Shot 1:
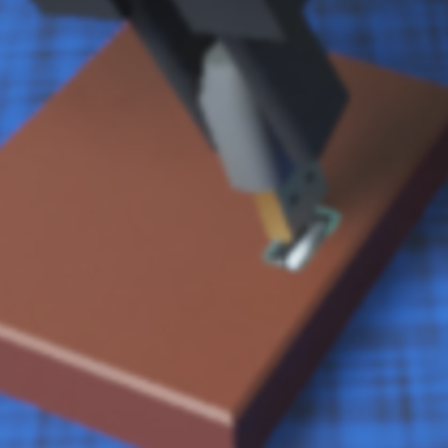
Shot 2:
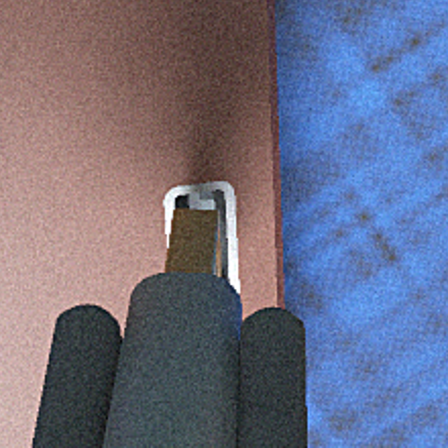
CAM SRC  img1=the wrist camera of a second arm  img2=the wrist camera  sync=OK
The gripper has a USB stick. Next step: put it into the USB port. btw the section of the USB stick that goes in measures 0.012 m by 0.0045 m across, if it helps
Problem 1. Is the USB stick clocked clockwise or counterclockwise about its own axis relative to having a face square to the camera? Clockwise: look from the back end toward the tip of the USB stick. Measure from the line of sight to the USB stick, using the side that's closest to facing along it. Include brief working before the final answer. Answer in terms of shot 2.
Across its tip, its midline runs from [174, 257] to [220, 258]
Square to the camera, that would run from [174, 255] to [220, 260]
So it's rolled about 6° counterclockwise
Final answer: Counterclockwise

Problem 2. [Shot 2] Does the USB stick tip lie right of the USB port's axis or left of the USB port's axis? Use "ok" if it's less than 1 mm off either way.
ok

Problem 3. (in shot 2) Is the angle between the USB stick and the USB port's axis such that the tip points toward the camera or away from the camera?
Toward

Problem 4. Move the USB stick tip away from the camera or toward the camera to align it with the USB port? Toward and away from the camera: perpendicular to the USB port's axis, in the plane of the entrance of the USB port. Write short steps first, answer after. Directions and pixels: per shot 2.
Shot 2: tip at [197, 257], USB port at [202, 247]
Shot 1: tip at [299, 214], USB port at [301, 237]
Let g be the gap along the axis, d the offset away from shot 2's camera, and s the offset to the right in shot 2
s ≈ -0.7 mm
In shot 2 it looks 0.9 mm out along the axis: 0.56 g + 0.83 d = 0.9
In shot 1 it looks 3.4 mm out along the axis: 0.74 g - 0.64 d - 0.21 s = 3.4
Solving: g = 3.4 mm, d = -1.2 mm
Final answer: Away

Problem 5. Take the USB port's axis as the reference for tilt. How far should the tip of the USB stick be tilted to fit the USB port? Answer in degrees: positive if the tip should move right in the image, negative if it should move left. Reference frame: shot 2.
-14°

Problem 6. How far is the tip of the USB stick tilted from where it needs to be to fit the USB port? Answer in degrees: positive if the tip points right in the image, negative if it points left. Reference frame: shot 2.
+14°

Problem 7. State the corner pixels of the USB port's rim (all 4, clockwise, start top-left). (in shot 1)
[306, 207], [335, 217], [297, 268], [267, 257]

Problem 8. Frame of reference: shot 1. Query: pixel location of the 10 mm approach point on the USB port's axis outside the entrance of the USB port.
[300, 187]

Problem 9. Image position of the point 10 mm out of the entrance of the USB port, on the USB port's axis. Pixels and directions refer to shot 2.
[219, 307]

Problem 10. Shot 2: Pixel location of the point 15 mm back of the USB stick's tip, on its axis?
[185, 375]

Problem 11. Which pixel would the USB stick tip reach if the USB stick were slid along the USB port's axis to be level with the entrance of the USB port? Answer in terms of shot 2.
[192, 238]

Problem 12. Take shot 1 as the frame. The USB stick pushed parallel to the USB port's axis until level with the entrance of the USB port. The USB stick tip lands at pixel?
[299, 231]

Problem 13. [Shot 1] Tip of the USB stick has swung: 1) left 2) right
2

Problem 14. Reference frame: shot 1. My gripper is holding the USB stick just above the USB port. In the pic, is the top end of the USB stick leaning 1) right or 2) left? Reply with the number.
2
